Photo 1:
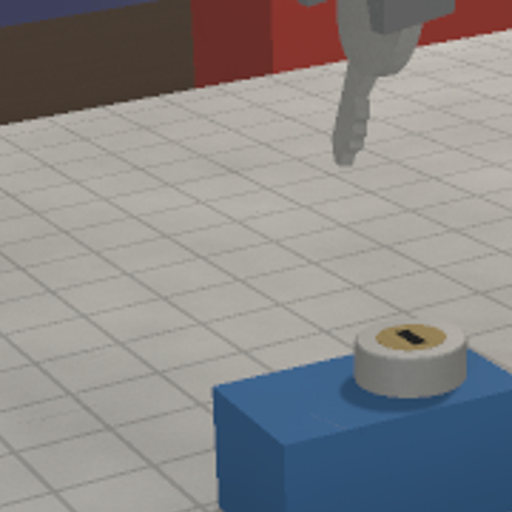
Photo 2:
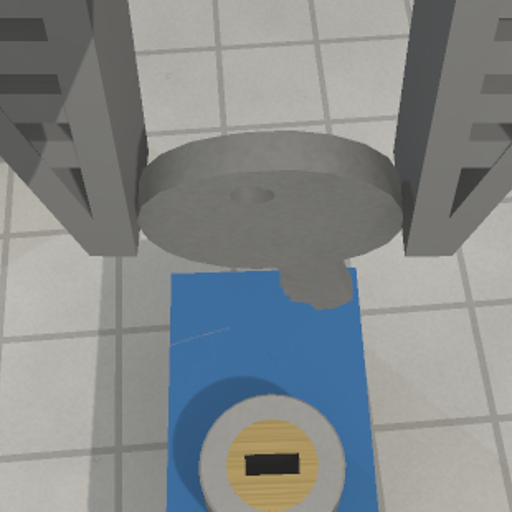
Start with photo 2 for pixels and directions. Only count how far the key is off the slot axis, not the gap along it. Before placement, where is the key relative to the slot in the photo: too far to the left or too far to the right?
It's too far to the right.

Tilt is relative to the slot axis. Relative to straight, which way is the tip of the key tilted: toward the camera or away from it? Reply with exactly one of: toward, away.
away

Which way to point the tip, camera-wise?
Toward the camera.

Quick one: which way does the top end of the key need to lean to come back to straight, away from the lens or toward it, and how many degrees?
Away from the lens, 8.8°

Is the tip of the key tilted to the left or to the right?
The tip is tilted to the right.

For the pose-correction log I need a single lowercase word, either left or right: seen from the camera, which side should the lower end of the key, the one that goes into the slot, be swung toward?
left

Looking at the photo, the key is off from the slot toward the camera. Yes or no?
No

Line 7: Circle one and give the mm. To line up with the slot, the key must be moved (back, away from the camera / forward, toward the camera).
Forward, toward the camera, 11.8 mm
